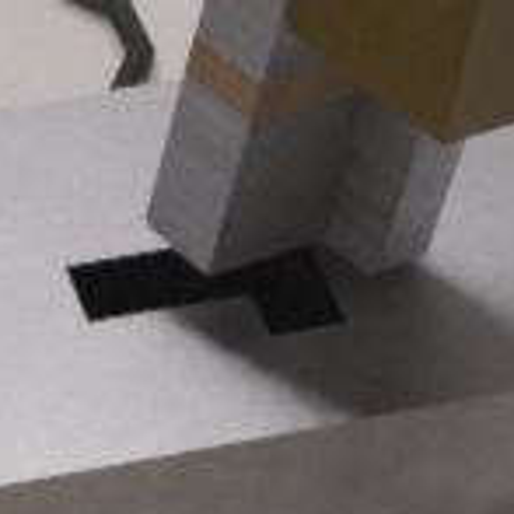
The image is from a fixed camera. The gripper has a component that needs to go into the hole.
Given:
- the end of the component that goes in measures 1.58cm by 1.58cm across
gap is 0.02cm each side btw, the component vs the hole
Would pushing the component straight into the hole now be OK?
No. Tilt the component's back end 14 deg left and 4 deg closer to the camera, pivoting on its leading end. Turn it 27 deg clockwise, as seen from its back end. Move the component 4.3 mm left and 1.4 mm closer to the camera. Then push it straight in.
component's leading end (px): (260, 225)
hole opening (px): (194, 273)
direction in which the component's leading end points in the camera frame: [-0.19, 0.73, 0.66]
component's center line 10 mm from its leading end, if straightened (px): (260, 95)
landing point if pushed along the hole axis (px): (260, 259)
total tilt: 15 deg
